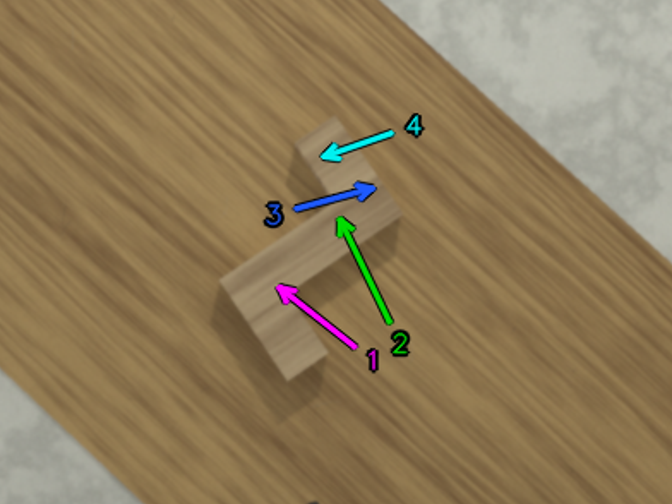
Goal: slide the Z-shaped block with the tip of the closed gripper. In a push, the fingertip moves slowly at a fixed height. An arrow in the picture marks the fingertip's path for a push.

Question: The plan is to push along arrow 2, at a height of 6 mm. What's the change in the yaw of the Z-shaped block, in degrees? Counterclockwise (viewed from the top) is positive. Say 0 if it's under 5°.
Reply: 15
